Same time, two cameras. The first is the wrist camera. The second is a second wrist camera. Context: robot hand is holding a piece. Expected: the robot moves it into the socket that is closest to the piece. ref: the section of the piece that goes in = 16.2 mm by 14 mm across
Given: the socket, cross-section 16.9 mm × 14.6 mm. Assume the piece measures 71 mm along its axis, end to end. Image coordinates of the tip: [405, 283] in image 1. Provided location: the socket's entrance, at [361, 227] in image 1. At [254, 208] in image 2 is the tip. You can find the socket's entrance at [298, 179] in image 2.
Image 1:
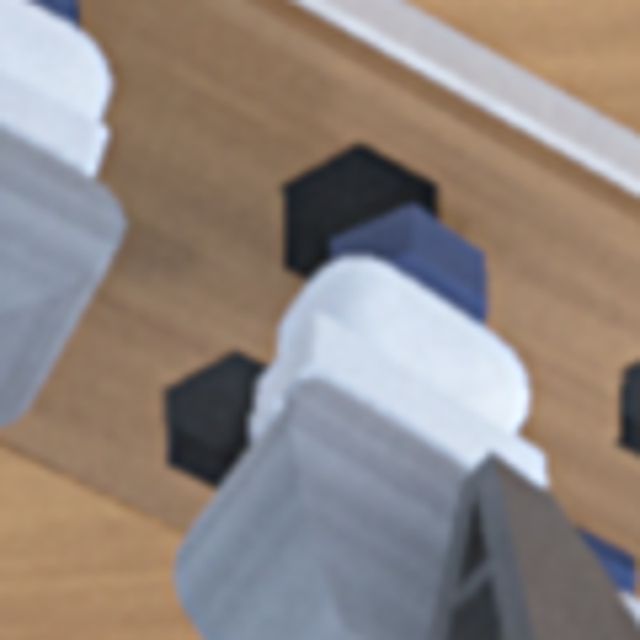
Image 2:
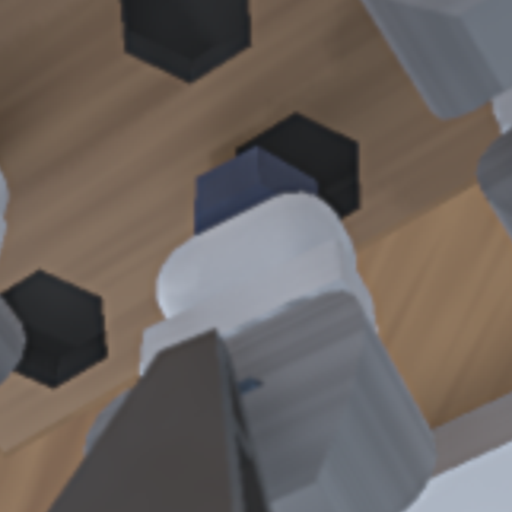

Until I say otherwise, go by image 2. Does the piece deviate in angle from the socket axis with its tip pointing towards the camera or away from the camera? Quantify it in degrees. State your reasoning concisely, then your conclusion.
Tip at [254, 208]
50 mm back along its center line: [259, 421]
If it were straight, that would be at [259, 421]
The difference has a component of 0.0 px away from the camera
At about 9.23 px/mm, that's 0.0 / 9.23 = 0.0 mm
Its tail end leans asin(0.0 / 50) = 0° that way
So: 0°

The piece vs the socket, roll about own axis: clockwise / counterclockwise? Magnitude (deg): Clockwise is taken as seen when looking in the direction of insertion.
Clockwise, 5°

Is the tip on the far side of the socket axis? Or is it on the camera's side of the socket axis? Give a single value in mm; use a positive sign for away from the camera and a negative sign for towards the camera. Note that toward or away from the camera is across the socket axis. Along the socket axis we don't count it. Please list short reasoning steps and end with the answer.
Image 2: tip at [254, 208], socket at [298, 179]
Image 1: tip at [405, 283], socket at [361, 227]
Let g be the gap along the axis, d the offset away from image 2's camera, and s the offset to the right in image 2
s ≈ -5.3 mm
In image 2 it looks 3.0 mm out along the axis: 0.38 g + 0.92 d + 0.03 s = 3.0
In image 1 it looks 4.8 mm out along the axis: 0.37 g - 0.52 d - 0.77 s = 4.8
Solving: g = 4.3 mm, d = 1.7 mm
So: 1.7
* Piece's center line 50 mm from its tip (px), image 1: [399, 555]
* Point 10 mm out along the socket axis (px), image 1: [358, 269]
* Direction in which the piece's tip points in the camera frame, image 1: [0.00, -0.51, 0.86]
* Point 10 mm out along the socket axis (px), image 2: [300, 212]
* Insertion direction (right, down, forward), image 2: [0.00, -0.51, 0.86]
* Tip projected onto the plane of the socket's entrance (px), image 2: [254, 194]
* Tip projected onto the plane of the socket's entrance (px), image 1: [405, 265]
